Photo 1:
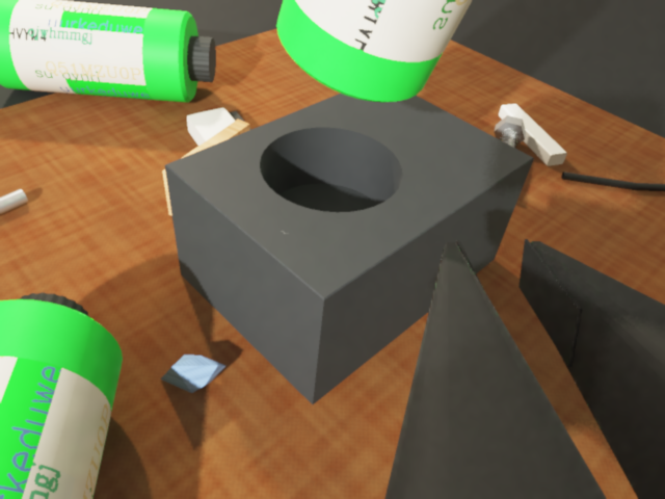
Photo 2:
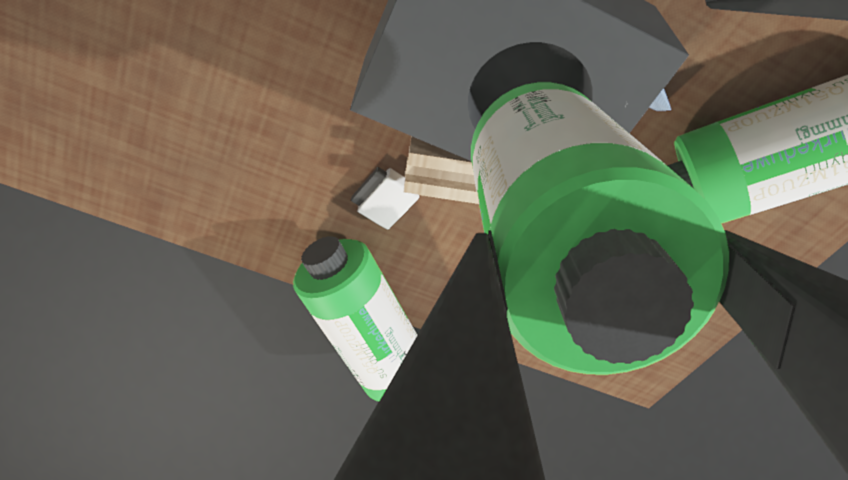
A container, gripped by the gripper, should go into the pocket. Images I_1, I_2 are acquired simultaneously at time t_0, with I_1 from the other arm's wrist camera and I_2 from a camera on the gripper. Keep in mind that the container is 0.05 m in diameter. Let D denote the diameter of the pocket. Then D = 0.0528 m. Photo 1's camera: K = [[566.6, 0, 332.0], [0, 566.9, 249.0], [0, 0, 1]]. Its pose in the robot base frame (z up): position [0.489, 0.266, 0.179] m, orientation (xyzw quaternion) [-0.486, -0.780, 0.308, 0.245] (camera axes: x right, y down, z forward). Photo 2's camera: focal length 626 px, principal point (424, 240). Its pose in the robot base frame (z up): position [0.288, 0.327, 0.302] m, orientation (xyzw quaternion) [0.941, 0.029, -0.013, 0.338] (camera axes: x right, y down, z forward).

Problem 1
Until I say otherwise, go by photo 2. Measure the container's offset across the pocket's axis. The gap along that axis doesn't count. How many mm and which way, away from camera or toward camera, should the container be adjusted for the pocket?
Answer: 3.0 mm away from the camera.

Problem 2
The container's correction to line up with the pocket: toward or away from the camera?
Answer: Away

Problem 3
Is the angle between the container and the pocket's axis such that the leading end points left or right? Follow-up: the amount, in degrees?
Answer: Left, 6 degrees

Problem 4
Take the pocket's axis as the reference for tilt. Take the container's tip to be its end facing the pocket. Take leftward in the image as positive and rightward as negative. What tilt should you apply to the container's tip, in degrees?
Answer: -6°

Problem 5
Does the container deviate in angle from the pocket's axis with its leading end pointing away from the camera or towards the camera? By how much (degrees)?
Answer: Away, 15 degrees

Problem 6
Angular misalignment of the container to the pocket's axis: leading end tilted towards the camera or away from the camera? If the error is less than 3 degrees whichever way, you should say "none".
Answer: Away
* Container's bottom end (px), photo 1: (352, 53)
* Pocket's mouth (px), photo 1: (331, 166)
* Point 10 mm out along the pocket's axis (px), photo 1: (333, 143)
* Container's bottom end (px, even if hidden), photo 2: (538, 150)
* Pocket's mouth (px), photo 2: (529, 102)
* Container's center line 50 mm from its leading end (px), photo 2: (563, 195)
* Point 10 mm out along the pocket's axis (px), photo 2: (531, 113)
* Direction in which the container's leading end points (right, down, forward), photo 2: [0.02, -0.40, 0.92]
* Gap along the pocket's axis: 43.9 mm
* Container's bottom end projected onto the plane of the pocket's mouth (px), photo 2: (528, 95)
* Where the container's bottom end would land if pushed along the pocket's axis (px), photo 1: (339, 167)
